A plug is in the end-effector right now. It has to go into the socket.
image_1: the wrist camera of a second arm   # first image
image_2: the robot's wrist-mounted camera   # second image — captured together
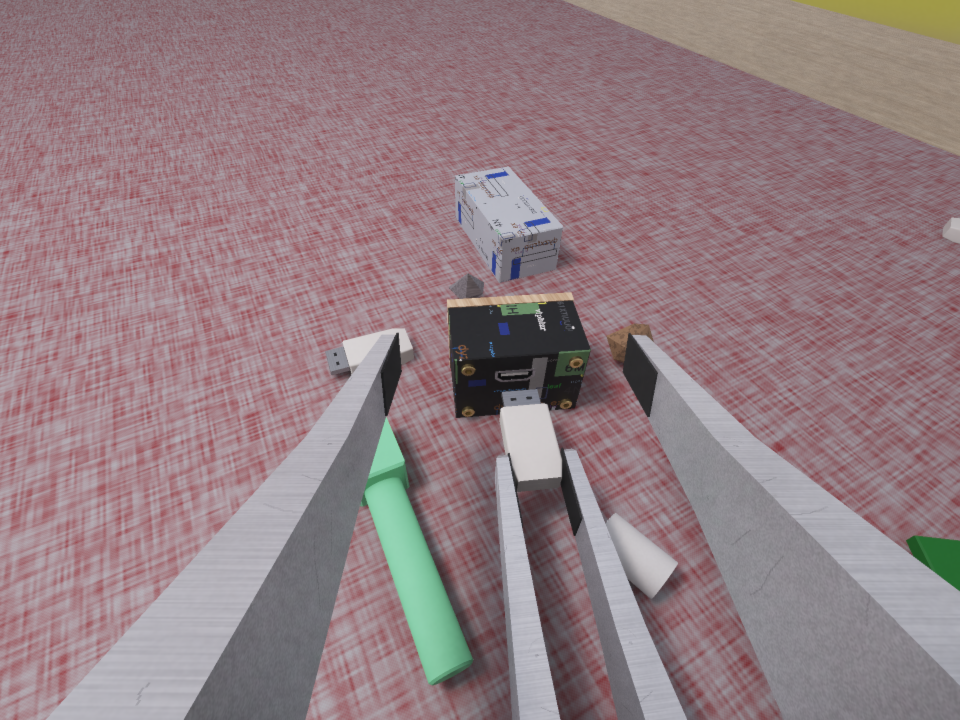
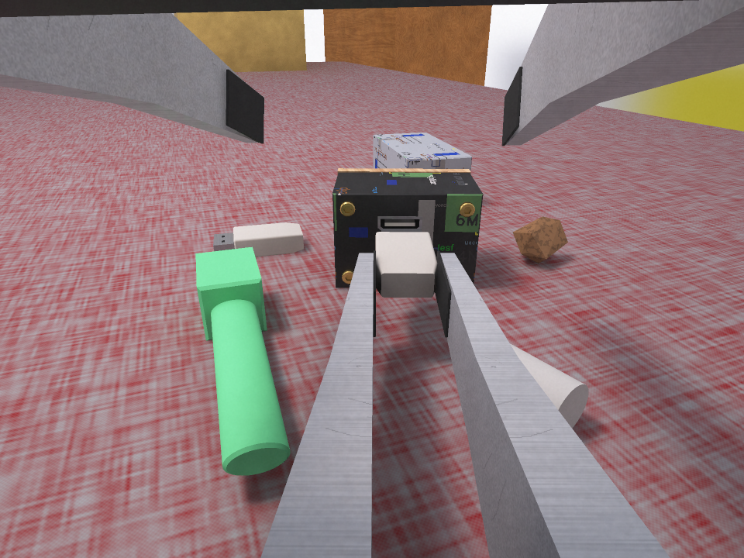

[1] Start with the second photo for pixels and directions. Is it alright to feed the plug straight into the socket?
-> Yes. It's lined up and straight, so slide it straight in.
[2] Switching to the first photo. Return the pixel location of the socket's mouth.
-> (515,375)
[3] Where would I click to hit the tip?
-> (518,393)
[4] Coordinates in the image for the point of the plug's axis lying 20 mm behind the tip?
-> (528,436)
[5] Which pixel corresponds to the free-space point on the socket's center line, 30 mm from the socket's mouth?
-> (528,437)
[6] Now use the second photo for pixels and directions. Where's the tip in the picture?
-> (401,234)
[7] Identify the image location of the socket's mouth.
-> (399,225)
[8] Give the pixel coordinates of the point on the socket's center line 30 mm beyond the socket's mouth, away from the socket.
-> (403,258)
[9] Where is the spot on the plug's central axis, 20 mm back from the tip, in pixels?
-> (404,257)
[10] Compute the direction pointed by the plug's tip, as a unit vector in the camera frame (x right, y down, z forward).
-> [0.01, -0.44, 0.90]
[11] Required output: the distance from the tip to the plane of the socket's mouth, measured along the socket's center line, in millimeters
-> 9
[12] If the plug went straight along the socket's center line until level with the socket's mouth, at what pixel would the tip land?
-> (400,225)
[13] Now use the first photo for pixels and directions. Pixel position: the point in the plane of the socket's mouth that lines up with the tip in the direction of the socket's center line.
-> (515,375)
